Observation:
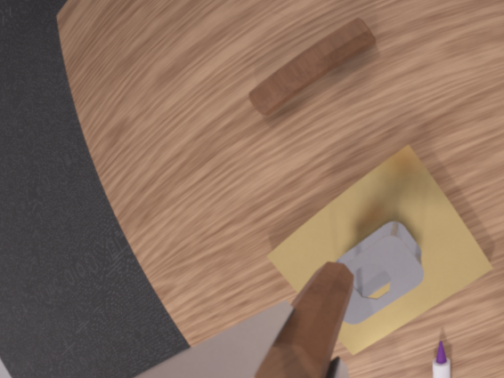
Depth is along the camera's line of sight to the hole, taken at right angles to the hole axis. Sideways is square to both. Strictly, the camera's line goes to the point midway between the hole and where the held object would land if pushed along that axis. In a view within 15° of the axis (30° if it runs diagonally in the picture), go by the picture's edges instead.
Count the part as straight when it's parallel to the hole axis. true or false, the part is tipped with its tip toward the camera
false
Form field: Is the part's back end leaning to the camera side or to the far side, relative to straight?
The back end leans 4.7° to the camera side.
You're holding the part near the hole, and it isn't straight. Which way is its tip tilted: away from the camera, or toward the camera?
away
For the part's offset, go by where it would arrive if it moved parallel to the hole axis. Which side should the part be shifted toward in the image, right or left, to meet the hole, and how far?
Right, 23.9 mm
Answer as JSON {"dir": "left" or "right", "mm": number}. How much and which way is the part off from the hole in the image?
{"dir": "left", "mm": 23.9}
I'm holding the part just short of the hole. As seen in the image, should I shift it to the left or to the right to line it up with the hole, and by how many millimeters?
To the right, 23.9 mm
